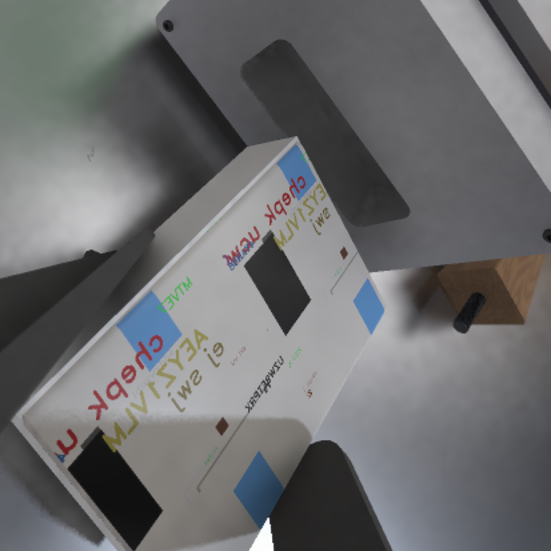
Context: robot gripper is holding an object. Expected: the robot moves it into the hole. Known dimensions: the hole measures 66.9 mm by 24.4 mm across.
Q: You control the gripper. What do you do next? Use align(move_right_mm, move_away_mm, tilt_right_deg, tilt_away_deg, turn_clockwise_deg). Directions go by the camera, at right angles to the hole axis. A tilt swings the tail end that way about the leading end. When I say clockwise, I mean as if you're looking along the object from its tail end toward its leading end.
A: align(-15.8, -19.2, 2, 1, -10)
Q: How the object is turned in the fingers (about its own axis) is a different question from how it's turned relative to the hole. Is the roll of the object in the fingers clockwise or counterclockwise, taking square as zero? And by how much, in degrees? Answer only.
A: 19° clockwise
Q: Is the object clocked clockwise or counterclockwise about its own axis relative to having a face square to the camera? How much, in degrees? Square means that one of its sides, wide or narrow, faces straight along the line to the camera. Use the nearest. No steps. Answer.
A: 36° clockwise
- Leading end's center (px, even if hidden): (317, 228)
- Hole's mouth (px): (322, 140)
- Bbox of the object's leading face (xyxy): [247, 137, 388, 309]
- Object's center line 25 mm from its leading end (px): (275, 281)
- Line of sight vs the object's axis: 52°
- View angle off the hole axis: 44°
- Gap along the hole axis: 14 mm
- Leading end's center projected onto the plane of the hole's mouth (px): (336, 202)
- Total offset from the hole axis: 25 mm
